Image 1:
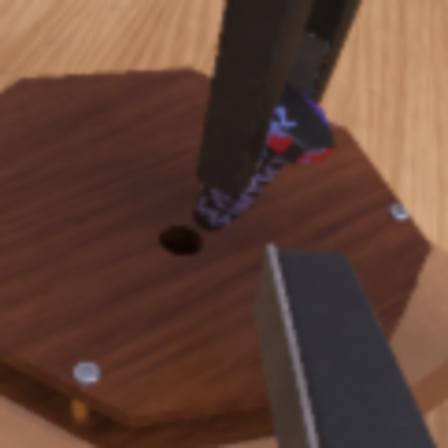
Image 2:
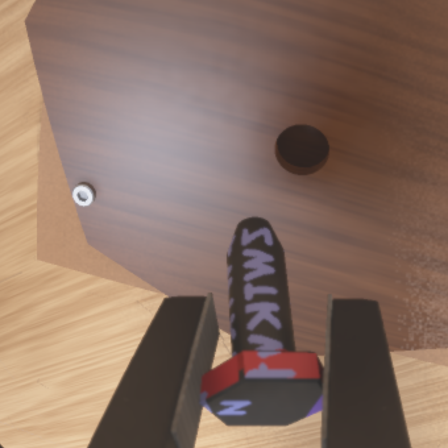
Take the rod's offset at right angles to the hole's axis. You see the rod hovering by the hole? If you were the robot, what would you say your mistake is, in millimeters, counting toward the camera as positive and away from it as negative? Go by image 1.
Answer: +11.3 mm
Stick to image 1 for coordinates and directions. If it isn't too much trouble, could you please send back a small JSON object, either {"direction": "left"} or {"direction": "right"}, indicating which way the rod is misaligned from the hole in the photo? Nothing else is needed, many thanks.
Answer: {"direction": "right"}
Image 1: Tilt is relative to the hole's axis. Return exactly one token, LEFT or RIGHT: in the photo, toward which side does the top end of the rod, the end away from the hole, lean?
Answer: RIGHT
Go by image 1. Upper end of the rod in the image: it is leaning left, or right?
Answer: right
